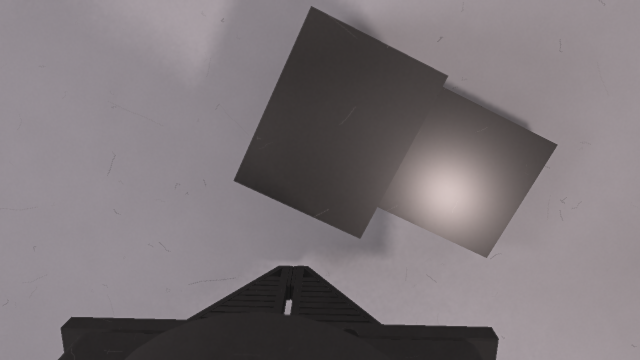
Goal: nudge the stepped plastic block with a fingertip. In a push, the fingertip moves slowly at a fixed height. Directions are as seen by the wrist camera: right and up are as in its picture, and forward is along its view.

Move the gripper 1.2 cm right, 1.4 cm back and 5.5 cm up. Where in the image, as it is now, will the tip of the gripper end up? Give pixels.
(326, 116)

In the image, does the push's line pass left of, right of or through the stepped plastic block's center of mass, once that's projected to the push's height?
Left of it

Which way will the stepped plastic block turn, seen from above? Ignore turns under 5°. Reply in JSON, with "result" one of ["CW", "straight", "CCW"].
{"result": "CW"}

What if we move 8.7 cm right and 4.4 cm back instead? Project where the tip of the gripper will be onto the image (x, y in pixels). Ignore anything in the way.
(613, 307)
